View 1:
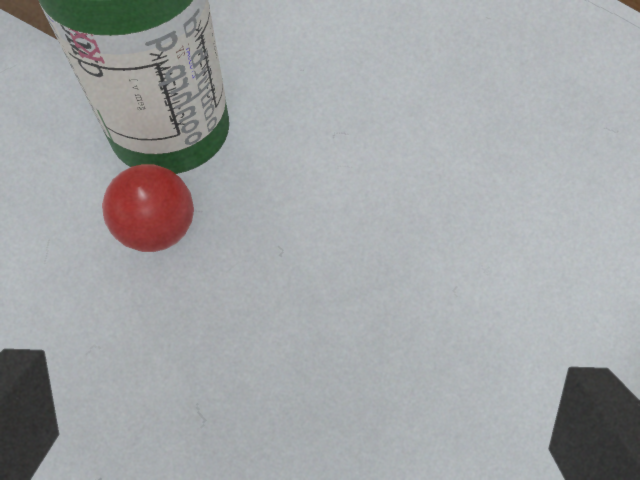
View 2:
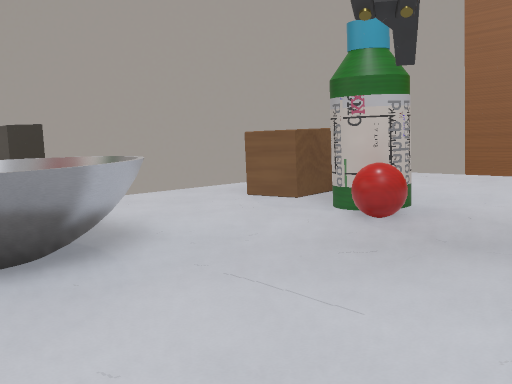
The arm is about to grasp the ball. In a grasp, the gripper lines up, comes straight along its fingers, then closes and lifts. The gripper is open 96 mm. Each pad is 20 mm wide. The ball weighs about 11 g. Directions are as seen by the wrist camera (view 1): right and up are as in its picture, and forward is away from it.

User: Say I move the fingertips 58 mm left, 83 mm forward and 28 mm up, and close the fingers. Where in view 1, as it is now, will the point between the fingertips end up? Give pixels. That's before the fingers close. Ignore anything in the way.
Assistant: (143, 247)

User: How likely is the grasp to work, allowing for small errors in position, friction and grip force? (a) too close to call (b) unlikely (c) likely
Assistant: b
